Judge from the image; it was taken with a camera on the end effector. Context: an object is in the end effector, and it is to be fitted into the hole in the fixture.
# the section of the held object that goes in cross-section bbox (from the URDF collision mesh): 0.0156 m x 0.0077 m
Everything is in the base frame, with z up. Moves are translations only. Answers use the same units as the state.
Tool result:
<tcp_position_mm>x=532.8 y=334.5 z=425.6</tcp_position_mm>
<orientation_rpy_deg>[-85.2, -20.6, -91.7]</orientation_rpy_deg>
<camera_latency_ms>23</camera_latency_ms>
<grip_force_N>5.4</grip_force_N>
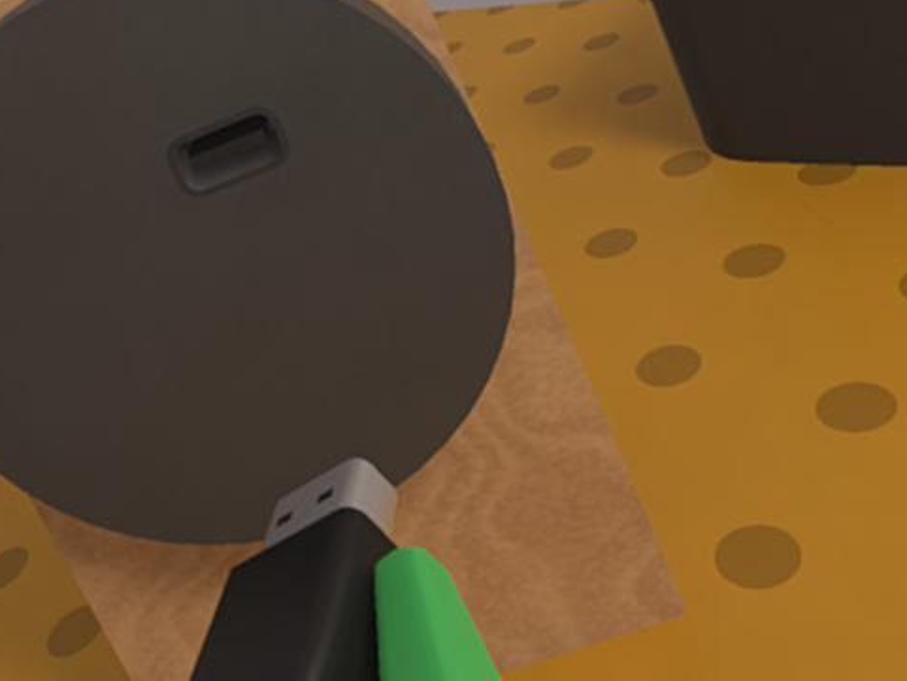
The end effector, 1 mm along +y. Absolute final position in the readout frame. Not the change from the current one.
x=532.8 y=335.5 z=425.6
